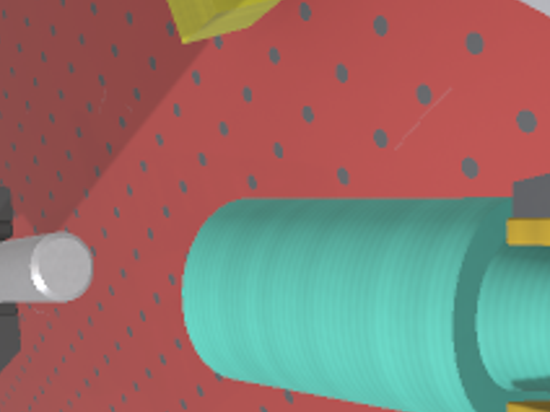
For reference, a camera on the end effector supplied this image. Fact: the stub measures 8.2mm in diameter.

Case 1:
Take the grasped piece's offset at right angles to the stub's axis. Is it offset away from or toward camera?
Away

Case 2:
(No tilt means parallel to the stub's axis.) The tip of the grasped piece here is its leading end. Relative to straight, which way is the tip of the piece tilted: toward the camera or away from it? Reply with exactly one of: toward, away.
toward

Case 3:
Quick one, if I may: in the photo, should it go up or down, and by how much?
Up, 3.3 mm

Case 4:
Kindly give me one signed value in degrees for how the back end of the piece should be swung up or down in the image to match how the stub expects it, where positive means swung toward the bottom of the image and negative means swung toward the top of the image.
-6°
